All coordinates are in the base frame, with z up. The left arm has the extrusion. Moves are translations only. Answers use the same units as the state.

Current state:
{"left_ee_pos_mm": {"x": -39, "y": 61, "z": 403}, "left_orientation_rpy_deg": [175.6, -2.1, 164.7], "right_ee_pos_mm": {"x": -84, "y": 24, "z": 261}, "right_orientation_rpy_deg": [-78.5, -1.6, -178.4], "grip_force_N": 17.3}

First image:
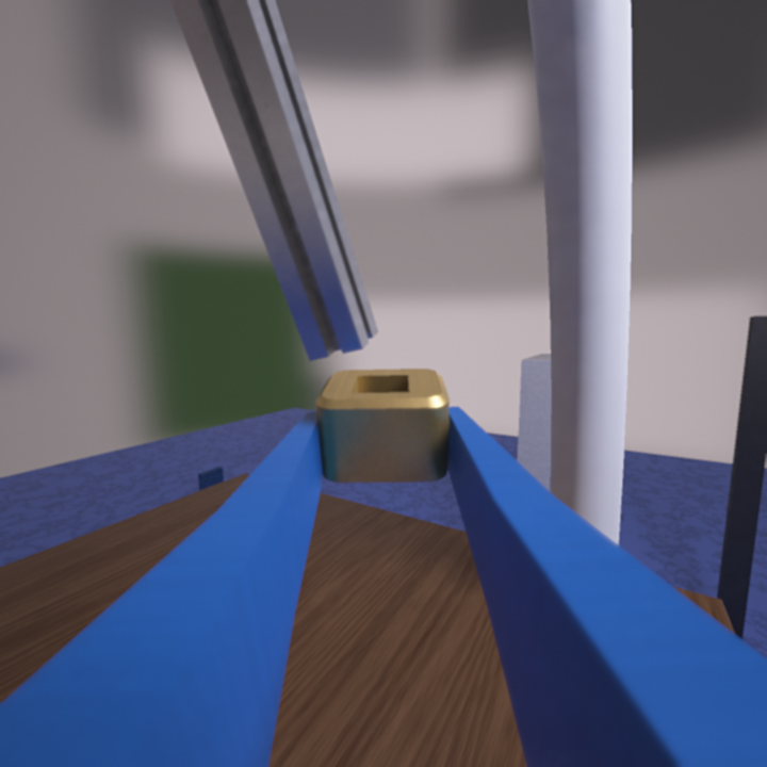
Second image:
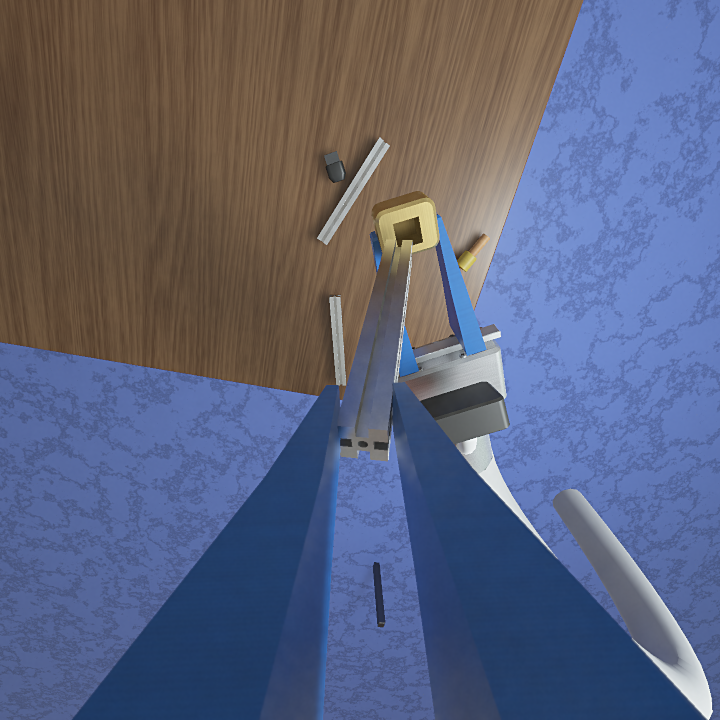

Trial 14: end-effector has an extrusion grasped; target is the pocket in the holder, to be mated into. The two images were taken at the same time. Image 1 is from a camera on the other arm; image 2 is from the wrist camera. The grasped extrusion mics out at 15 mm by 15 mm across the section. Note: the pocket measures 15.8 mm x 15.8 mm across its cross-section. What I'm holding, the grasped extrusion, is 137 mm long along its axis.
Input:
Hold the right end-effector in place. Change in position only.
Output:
{"x": 0, "y": 0, "z": 0}
